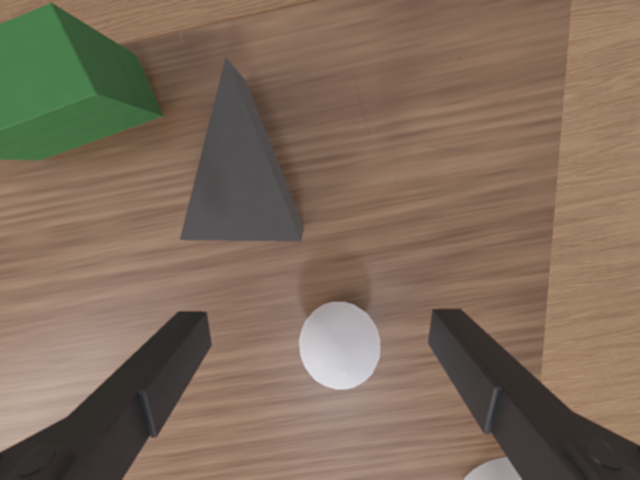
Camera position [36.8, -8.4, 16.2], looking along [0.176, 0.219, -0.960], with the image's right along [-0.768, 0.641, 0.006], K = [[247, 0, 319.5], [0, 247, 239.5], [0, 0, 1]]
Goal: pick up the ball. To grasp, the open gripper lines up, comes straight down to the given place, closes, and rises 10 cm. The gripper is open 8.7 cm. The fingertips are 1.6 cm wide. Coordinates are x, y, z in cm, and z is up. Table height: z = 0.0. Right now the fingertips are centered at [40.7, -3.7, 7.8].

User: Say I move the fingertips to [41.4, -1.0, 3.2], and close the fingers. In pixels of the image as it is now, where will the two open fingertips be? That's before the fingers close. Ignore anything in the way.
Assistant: [266, 317] and [410, 315]

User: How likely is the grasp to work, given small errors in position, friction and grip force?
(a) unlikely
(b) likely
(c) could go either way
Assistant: a
